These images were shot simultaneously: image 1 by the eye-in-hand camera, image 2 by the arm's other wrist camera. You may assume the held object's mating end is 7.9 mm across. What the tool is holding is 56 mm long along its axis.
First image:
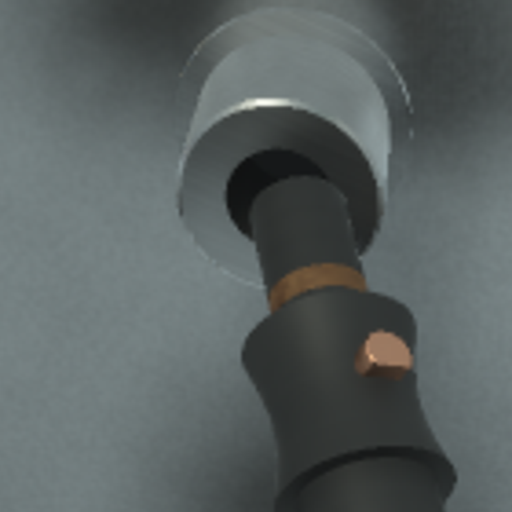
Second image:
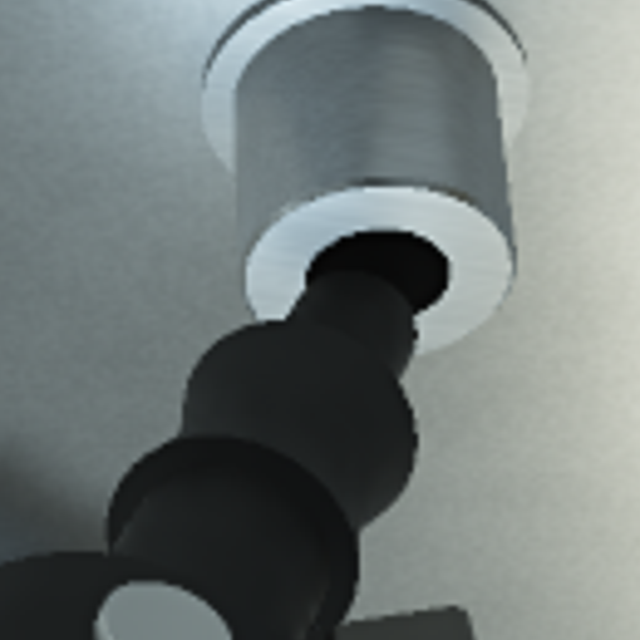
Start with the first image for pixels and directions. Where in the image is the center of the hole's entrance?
[280, 200]
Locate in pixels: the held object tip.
[296, 207]
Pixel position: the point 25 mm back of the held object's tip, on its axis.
[360, 471]
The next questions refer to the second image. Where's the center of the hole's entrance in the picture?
[378, 277]
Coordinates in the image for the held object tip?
[355, 326]
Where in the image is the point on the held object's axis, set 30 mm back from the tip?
[215, 579]
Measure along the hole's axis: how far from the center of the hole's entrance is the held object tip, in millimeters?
3 mm
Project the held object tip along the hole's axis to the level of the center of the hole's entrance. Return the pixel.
[353, 289]
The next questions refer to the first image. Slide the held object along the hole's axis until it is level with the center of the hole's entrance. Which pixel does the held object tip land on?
[299, 191]
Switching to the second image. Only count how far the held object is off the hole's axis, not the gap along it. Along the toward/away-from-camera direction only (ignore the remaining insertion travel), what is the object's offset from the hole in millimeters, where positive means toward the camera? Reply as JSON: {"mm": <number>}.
{"mm": -1}
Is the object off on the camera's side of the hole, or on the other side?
the other side
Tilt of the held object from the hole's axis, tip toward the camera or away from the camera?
Away
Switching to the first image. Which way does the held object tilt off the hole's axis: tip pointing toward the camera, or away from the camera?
Toward
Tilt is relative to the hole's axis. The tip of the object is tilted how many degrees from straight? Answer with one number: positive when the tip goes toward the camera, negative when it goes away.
+23°
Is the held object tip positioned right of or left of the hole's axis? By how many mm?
Right, 1 mm
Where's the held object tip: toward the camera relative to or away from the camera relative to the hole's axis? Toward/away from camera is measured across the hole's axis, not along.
Toward
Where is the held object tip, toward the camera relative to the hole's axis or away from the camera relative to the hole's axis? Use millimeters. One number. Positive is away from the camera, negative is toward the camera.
-1
